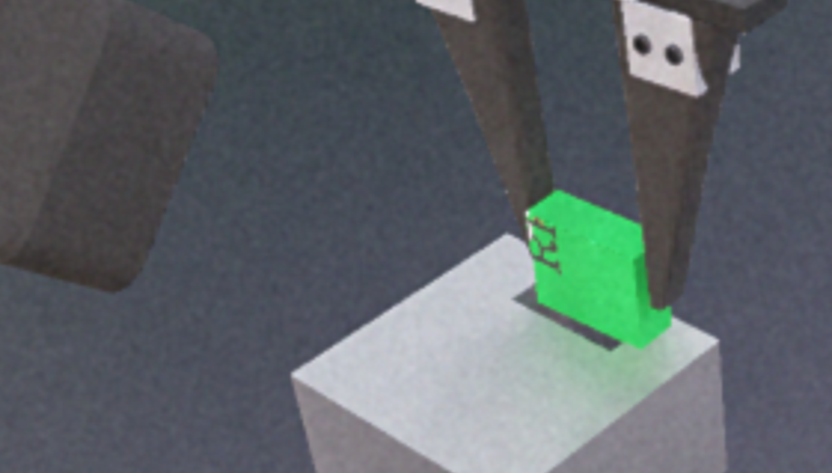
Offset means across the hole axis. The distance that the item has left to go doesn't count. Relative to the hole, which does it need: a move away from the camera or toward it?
away
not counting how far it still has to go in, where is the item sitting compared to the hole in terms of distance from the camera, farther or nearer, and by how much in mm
nearer, 1.9 mm
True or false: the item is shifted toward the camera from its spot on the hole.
True
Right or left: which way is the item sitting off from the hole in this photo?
right
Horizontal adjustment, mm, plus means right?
-6.2 mm
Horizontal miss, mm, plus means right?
6.2 mm
